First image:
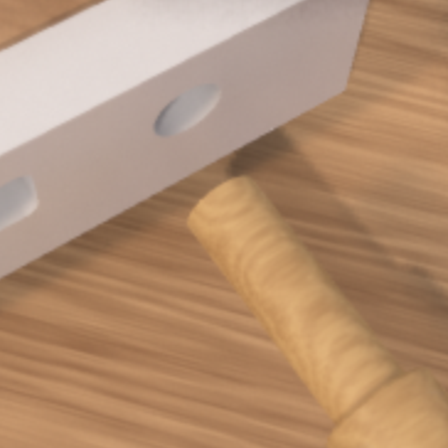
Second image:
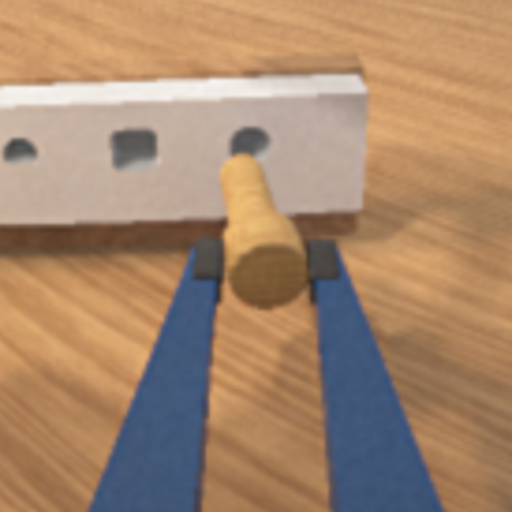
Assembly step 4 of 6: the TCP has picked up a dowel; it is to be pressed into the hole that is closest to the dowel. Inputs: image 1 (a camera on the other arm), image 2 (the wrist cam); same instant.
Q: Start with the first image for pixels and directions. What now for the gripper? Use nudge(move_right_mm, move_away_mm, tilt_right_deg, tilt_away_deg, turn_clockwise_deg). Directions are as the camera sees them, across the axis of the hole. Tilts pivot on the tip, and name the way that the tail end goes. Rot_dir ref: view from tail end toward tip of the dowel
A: nudge(3.7, 0.0, -3, 2, 0)
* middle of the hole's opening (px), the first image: [187, 110]
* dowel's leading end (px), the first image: [220, 203]
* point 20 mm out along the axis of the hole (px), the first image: [263, 218]
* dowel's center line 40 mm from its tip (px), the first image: [400, 438]
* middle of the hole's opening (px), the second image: [250, 145]
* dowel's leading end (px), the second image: [241, 175]
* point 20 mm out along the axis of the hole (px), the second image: [257, 180]
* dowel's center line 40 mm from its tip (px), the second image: [263, 253]
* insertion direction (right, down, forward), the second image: [-0.12, -0.36, 0.93]
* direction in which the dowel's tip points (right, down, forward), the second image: [-0.15, -0.31, 0.94]
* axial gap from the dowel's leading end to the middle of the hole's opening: 0.0146 m
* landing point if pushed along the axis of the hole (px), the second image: [237, 150]
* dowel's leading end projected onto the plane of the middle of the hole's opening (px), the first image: [166, 125]
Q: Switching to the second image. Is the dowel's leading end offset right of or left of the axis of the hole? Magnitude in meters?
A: left, 0.0037 m
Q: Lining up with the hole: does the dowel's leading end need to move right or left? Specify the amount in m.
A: right, 0.0037 m
